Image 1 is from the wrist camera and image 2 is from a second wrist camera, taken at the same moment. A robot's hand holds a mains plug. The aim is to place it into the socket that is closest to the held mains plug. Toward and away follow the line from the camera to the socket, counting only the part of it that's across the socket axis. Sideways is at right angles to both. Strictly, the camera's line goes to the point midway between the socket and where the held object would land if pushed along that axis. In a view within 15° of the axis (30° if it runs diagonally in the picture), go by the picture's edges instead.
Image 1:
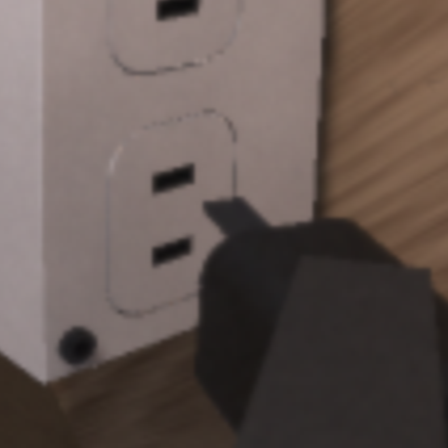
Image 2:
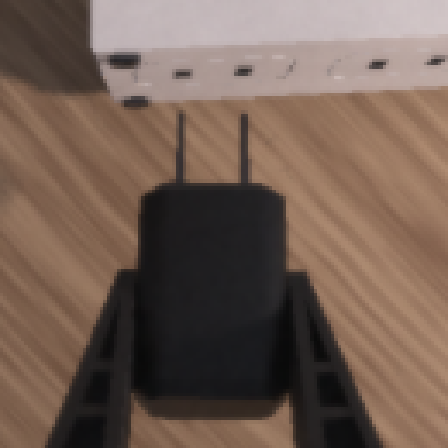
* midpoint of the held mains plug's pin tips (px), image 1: x=218, y=238
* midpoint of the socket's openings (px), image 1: x=173, y=215
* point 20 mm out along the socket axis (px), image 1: x=267, y=259
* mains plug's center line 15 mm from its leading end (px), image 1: x=262, y=287
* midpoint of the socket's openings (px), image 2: x=213, y=72
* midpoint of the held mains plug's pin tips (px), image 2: x=212, y=119
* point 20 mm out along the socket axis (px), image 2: x=218, y=169
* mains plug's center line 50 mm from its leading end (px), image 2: x=211, y=358
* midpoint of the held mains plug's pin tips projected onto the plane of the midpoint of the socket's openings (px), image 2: x=210, y=73
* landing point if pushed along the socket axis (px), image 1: x=175, y=218

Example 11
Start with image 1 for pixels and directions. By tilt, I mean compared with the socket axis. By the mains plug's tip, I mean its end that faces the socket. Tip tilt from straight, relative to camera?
15° away from the camera.

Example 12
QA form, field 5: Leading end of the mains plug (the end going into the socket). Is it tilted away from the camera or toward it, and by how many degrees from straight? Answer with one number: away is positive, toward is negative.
15°

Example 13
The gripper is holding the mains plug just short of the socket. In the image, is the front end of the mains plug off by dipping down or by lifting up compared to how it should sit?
up

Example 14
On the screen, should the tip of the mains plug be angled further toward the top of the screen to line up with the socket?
No

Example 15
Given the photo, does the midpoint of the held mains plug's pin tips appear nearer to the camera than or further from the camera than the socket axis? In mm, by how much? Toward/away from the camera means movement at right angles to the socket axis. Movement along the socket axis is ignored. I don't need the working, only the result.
further, 0.8 mm

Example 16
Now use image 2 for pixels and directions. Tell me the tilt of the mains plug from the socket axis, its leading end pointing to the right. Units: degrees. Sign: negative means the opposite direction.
3
